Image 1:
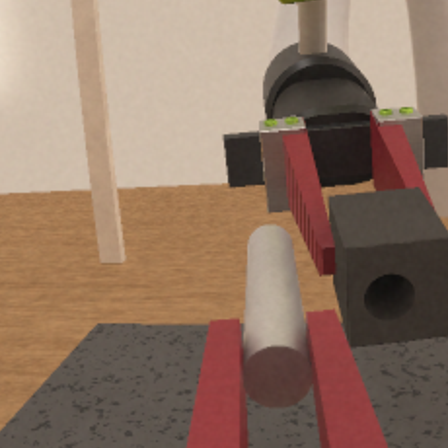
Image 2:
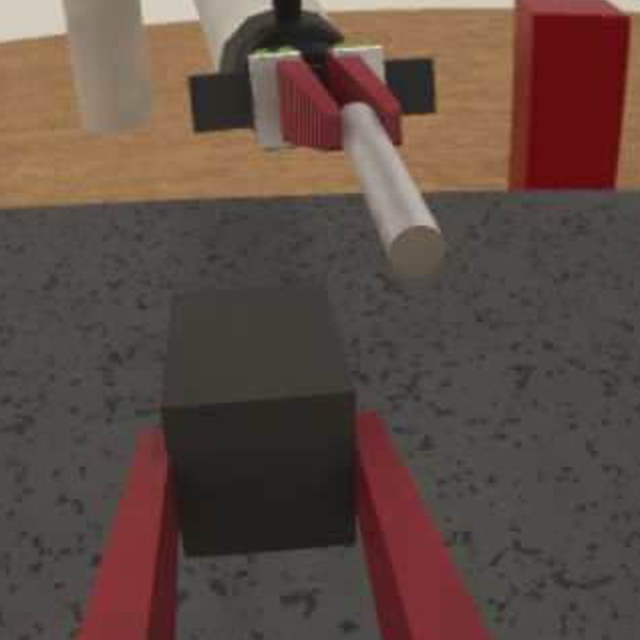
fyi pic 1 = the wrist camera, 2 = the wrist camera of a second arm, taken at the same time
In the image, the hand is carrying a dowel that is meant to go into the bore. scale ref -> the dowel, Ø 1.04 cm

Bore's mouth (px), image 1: (389, 297)
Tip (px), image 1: (270, 246)
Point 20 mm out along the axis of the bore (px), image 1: (405, 338)
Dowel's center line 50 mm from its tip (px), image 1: (275, 330)
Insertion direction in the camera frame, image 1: [-0.01, -0.34, 0.94]
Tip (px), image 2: (417, 251)
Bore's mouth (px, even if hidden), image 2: (268, 358)
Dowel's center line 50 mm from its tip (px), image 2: (368, 147)
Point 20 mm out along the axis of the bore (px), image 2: (262, 310)
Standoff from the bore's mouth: 2 mm
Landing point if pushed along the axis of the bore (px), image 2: (420, 255)
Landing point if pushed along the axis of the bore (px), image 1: (270, 243)
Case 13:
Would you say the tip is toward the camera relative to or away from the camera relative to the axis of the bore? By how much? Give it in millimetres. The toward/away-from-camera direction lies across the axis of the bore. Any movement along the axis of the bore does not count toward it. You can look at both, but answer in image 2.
Toward, 10 mm
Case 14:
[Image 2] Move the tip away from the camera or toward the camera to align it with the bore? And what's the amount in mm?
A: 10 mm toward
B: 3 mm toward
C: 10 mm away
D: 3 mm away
C
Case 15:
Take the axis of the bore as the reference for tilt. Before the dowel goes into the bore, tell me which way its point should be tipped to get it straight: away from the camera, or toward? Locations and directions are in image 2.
Toward
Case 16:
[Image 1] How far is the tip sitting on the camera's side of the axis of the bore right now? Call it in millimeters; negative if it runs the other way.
22
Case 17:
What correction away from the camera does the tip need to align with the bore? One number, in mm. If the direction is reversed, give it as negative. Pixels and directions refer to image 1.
22
